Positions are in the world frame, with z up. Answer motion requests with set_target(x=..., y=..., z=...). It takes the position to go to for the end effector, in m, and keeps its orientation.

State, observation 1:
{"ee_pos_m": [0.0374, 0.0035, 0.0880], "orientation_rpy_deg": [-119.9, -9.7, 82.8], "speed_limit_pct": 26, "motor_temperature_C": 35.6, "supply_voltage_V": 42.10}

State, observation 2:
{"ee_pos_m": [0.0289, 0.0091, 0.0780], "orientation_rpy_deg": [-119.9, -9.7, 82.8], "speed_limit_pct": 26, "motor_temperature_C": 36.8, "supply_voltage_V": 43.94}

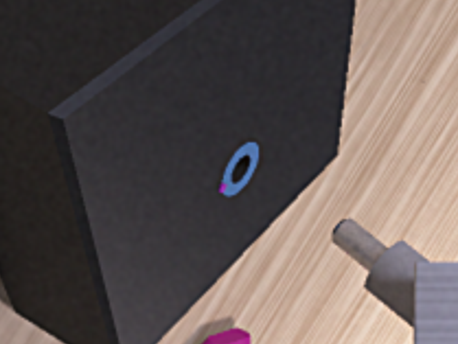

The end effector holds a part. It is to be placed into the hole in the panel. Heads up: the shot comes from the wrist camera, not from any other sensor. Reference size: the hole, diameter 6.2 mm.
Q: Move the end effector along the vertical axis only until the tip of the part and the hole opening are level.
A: set_target(x=0.0289, y=0.0091, z=0.0530)
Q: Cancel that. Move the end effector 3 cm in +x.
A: set_target(x=0.0589, y=0.0091, z=0.0780)
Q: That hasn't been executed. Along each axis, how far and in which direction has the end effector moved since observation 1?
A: [-0.0085, 0.0056, -0.0100]
